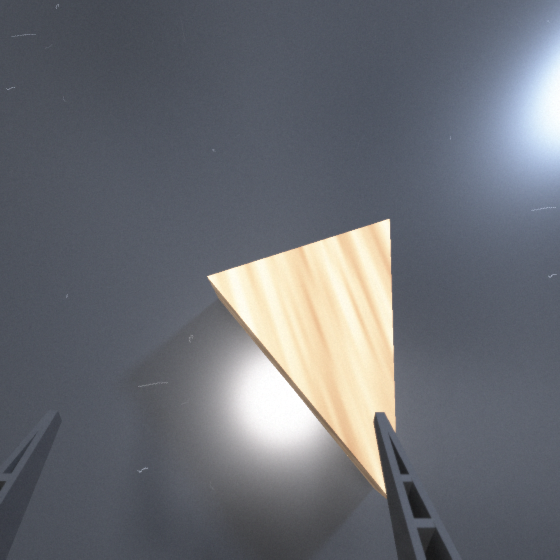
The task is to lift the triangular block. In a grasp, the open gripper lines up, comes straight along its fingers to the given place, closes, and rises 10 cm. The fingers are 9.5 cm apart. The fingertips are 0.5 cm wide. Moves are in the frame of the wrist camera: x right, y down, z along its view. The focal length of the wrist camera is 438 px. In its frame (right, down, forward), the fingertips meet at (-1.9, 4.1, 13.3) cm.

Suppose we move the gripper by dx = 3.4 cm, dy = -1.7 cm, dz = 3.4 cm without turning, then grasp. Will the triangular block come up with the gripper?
Yes
